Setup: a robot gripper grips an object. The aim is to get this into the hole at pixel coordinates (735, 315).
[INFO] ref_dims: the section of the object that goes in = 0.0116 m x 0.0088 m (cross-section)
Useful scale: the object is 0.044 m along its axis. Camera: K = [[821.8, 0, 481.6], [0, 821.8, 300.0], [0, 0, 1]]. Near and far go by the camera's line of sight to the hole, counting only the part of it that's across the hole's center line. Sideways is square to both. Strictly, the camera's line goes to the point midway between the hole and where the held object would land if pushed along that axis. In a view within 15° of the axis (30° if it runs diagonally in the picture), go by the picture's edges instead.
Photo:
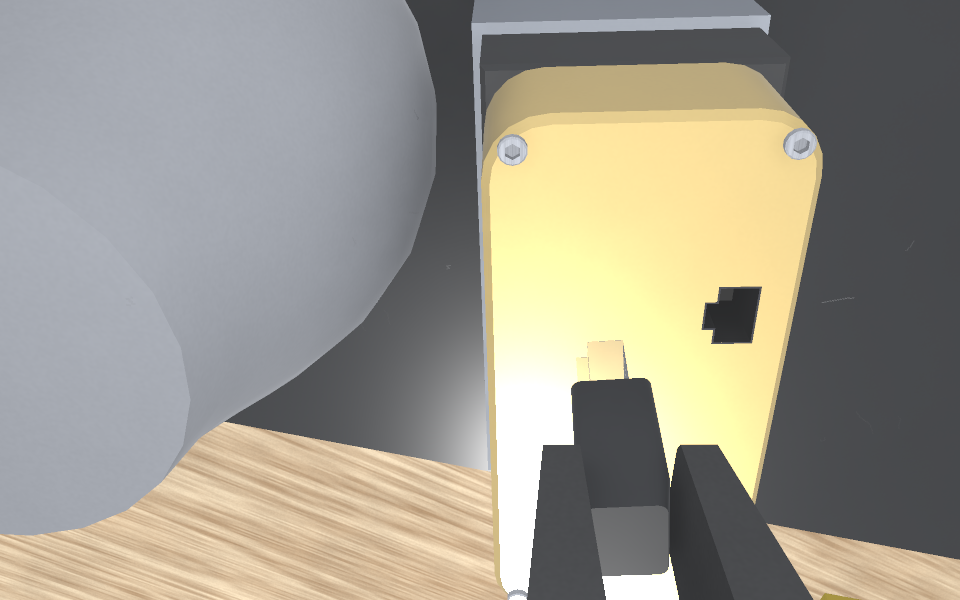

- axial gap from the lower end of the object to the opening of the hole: 5.0 mm
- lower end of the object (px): (605, 366)

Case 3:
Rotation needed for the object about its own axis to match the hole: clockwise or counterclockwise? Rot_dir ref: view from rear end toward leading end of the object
clockwise

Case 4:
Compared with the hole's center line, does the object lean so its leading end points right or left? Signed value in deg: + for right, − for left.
1.2

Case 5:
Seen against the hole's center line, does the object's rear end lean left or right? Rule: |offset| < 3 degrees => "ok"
ok
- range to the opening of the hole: 16.2 cm
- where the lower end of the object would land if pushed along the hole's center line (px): (603, 350)

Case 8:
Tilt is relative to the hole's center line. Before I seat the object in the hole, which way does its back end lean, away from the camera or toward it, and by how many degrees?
Toward the camera, by 3.0 degrees.

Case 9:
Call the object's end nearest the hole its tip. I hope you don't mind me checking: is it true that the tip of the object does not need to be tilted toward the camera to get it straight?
No
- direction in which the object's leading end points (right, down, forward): [0.06, -0.50, 0.87]
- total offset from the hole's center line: 25.7 mm
